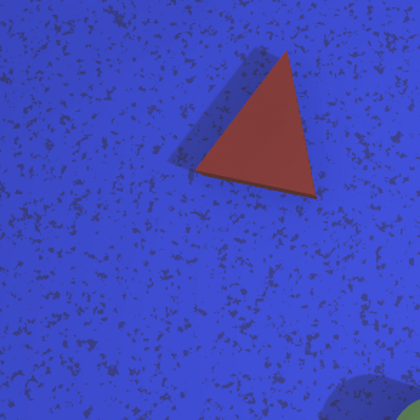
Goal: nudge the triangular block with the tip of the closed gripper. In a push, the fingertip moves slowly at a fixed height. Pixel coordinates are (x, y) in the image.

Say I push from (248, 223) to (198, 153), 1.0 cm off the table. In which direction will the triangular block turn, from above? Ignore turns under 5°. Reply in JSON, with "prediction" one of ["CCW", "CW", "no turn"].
{"prediction": "CW"}
